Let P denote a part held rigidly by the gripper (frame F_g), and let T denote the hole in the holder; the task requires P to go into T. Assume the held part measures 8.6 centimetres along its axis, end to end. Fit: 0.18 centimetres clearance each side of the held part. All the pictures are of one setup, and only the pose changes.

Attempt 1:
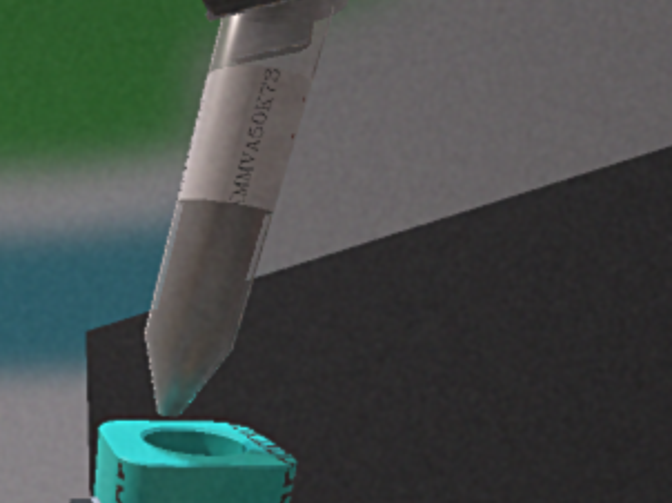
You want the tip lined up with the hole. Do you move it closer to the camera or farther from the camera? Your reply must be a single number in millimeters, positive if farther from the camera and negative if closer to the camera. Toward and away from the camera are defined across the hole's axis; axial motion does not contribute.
-0.5

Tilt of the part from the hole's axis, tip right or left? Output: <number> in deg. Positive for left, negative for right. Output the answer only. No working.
8

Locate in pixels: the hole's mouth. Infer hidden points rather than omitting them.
(194, 439)

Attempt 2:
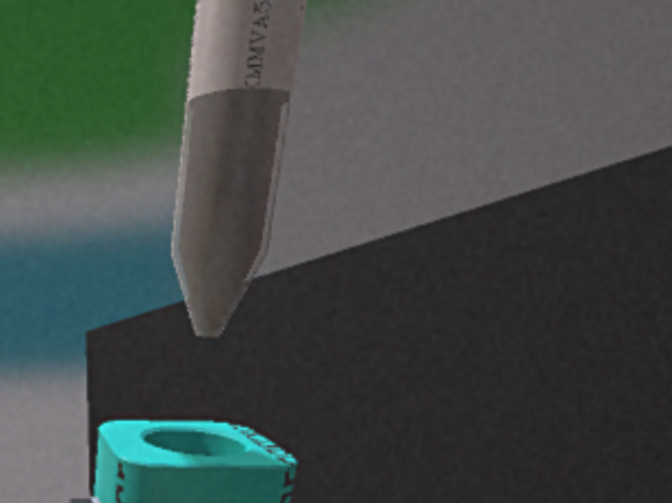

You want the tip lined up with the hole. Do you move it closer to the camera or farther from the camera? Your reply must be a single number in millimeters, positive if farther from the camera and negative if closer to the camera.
0.0

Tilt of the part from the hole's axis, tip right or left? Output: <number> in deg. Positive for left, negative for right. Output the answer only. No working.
0

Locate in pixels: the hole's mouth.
(194, 439)
